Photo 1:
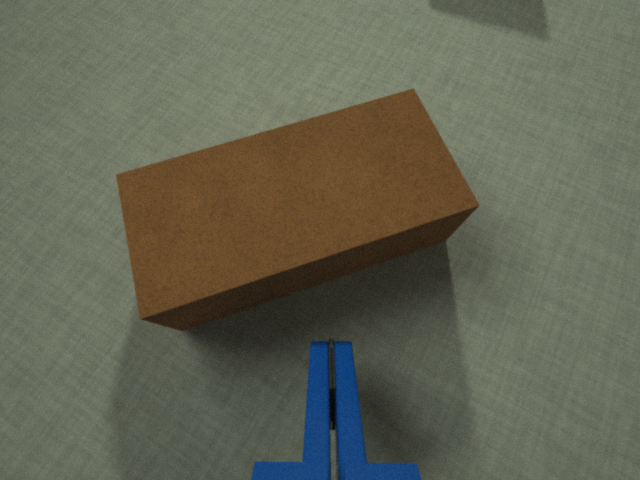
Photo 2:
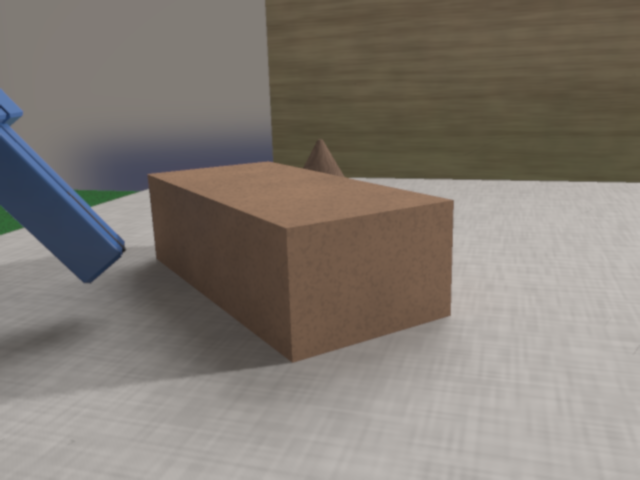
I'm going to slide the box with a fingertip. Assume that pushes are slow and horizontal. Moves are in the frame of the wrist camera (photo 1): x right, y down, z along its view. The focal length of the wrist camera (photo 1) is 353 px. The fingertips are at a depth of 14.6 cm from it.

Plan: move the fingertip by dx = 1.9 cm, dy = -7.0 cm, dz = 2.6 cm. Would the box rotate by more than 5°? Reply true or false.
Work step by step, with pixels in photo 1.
The push goes from [330, 356] to [367, 194].
In photo 1, it goes mostly up.
The center of mass is at [297, 210].
The push's line passes right of the center of mass.
Pushing up, right of the center of mass, turns it counterclockwise.
Answer: true

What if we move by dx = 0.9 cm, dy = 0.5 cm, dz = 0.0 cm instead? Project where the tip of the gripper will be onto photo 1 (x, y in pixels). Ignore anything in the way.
[351, 369]
